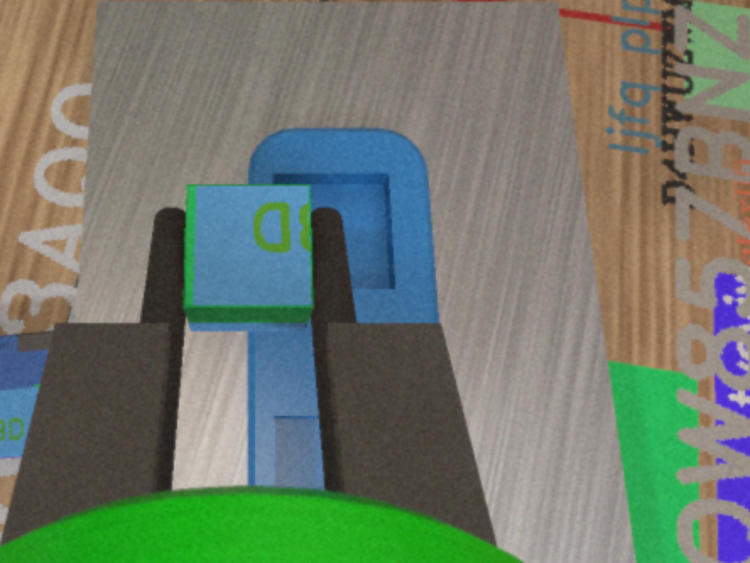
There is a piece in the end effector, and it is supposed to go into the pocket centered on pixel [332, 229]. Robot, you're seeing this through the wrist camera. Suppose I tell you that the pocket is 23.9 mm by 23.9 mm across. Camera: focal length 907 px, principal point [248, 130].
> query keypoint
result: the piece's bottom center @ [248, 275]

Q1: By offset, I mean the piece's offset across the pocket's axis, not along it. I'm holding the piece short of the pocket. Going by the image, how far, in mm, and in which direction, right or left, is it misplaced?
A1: 16.9 mm, left
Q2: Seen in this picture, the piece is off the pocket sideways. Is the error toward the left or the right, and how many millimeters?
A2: Toward the left, 16.9 mm
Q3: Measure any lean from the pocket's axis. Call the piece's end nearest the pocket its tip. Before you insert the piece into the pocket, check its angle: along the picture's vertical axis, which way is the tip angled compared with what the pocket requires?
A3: Down
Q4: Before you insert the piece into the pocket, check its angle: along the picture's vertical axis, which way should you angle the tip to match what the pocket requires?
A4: Up
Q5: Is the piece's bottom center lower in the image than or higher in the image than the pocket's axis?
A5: Lower
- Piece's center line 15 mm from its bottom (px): [248, 254]
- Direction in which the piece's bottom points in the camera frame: [0.00, 0.39, 0.92]
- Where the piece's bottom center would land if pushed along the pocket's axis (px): [248, 283]
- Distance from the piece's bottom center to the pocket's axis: 20.1 mm
